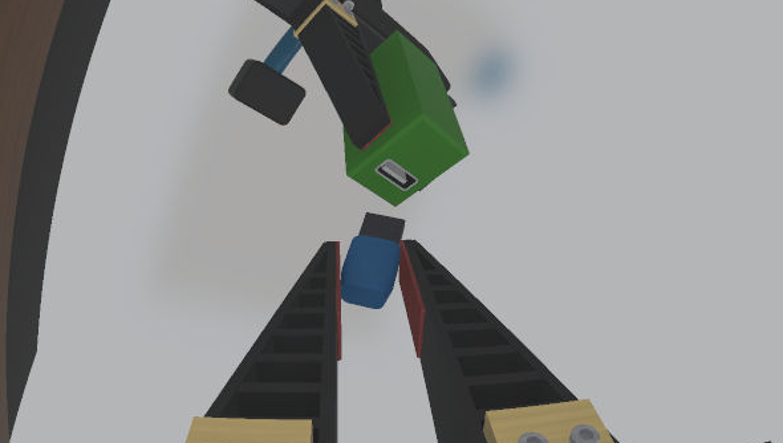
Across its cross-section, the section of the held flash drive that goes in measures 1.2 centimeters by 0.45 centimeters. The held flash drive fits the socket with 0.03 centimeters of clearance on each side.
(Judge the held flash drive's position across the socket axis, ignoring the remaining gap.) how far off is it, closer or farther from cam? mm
farther, 8.5 mm
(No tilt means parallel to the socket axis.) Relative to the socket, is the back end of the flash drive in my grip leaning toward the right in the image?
No
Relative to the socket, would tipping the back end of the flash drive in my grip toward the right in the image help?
Yes
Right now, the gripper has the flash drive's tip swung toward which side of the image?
Right
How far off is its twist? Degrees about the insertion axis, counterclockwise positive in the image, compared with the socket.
+43
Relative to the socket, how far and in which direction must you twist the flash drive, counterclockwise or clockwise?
Twist it 43° clockwise.
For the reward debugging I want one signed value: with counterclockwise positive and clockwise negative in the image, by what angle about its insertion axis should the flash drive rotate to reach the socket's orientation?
-43°
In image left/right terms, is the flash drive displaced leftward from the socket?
Yes
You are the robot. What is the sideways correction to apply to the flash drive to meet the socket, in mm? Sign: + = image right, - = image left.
+5.5 mm
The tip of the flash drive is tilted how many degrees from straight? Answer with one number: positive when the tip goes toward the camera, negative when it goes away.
-7°
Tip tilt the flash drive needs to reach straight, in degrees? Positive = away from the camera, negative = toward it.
-7°
